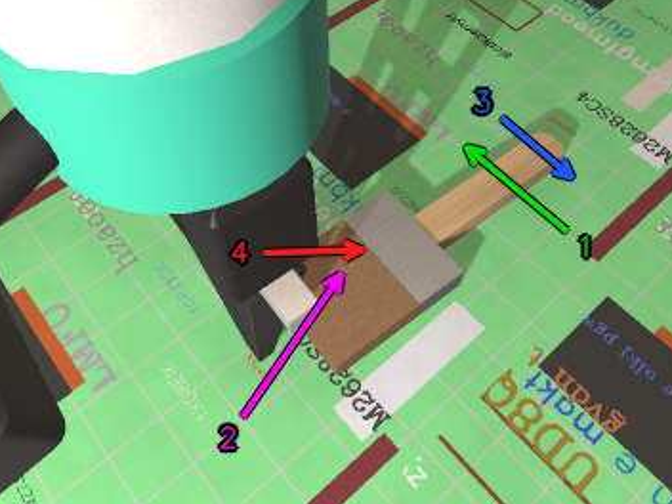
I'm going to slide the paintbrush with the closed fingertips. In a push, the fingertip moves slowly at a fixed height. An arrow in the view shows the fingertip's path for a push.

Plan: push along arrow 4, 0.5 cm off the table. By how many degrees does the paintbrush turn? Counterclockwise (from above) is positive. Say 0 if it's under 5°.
11
